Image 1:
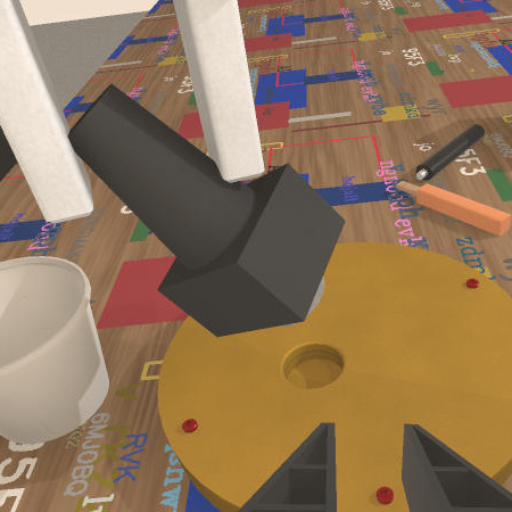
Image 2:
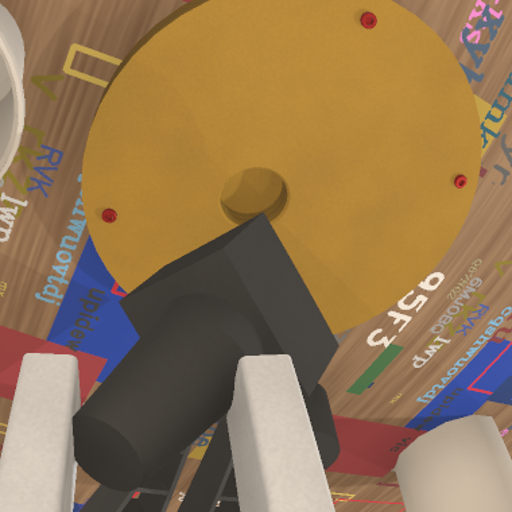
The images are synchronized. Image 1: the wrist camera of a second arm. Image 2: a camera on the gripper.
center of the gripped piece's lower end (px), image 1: [299, 299]
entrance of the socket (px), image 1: [312, 363]
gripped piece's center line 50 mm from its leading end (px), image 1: [154, 171]
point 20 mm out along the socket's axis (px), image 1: [304, 319]
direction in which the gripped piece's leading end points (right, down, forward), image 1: [0.62, 0.54, 0.57]
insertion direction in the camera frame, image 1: [0.10, 0.71, 0.70]
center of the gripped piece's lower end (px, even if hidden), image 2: [261, 290]
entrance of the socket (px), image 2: [254, 199]
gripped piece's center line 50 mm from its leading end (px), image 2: [159, 399]
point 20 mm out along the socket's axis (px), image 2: [265, 238]
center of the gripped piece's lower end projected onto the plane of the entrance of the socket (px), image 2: [245, 218]
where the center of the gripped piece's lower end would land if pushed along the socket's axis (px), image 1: [314, 379]
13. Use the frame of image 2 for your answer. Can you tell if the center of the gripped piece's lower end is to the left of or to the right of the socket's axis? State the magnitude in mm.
left, 4.2 mm
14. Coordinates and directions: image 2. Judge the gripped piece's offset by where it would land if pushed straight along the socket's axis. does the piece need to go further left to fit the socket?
no
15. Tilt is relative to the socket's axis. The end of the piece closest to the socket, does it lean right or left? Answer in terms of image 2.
It leans right.
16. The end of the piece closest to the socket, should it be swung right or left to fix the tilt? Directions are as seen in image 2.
It should be swung left.
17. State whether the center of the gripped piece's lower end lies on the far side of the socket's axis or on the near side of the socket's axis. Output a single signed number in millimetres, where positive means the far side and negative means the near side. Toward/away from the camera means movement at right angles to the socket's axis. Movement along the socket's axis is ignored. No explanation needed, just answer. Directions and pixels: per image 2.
5.5
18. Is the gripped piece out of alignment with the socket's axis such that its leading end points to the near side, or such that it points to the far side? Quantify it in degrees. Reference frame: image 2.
far side, 22°
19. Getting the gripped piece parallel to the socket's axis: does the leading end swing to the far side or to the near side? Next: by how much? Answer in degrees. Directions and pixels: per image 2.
near side, 22°
